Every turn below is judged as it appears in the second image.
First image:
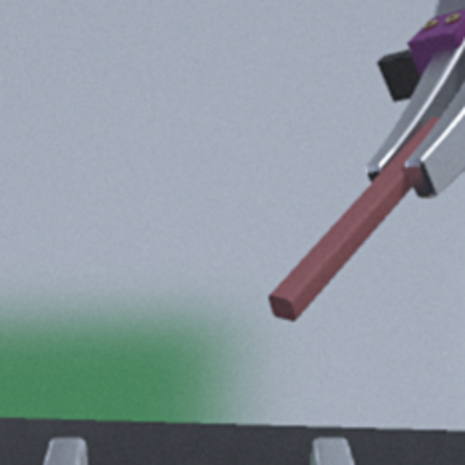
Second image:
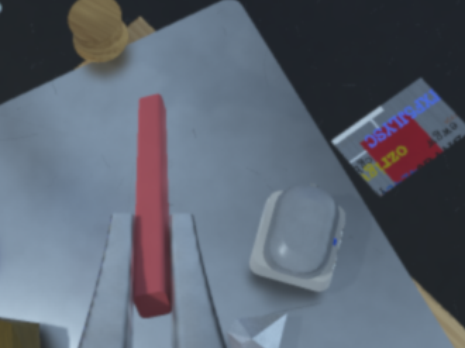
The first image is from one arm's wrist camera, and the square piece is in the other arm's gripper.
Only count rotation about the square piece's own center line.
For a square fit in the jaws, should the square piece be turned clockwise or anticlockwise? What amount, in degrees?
16° clockwise
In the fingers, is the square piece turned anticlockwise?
yes
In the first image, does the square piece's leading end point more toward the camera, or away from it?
toward
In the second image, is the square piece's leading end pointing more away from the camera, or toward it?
away
